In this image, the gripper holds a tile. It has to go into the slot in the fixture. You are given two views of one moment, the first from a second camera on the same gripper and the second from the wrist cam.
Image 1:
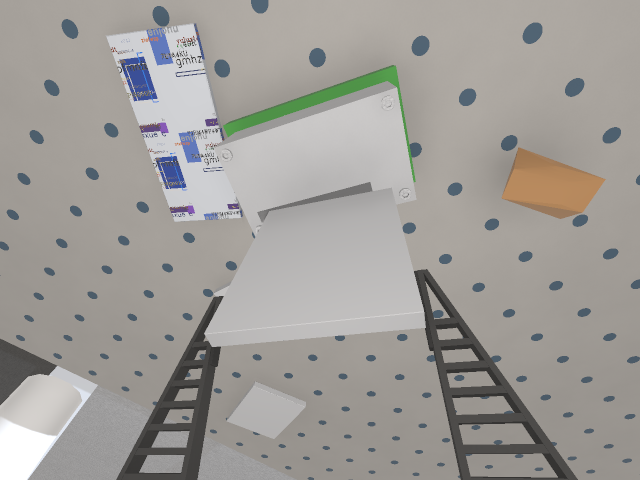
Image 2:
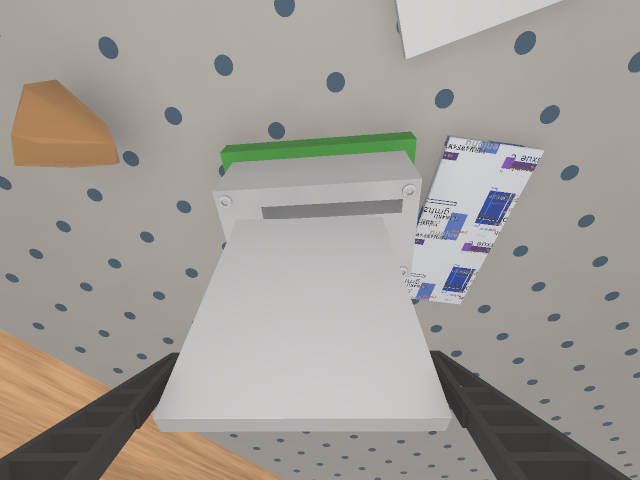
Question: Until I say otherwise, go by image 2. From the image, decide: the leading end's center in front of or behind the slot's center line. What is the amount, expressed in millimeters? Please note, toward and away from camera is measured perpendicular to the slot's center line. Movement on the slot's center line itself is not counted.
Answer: Behind, 2 mm
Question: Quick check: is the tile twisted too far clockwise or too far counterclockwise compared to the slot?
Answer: clockwise
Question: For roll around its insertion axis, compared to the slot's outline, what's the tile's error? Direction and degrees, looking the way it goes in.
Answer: Clockwise 3°
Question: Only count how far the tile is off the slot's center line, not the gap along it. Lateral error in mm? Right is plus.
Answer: -10 mm
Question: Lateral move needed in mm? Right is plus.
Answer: 10 mm
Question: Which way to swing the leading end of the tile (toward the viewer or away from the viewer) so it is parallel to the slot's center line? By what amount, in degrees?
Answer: 0 degrees
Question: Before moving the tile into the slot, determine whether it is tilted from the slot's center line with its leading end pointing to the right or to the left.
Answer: Left
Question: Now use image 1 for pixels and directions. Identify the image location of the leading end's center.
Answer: (329, 204)
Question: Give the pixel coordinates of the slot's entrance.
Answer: (313, 203)
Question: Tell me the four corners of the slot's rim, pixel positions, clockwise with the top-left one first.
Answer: (257, 212), (370, 181), (373, 194), (261, 222)
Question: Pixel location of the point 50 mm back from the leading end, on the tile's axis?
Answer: (320, 256)
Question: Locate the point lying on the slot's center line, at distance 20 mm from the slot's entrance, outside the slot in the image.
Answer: (309, 218)
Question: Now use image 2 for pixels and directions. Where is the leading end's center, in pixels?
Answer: (309, 224)
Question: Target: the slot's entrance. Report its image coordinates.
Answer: (331, 209)
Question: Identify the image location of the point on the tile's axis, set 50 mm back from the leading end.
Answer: (306, 300)
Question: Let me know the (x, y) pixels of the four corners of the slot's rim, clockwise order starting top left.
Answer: (261, 207), (402, 198), (401, 212), (263, 220)
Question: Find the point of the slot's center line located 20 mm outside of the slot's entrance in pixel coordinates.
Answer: (331, 231)
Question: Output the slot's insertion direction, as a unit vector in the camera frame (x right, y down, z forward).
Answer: [0.04, -0.56, 0.83]
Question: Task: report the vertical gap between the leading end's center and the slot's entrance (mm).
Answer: 11 mm
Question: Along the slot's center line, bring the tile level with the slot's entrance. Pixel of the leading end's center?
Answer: (310, 212)
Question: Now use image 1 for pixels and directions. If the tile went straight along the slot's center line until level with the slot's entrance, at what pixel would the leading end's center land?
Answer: (329, 197)
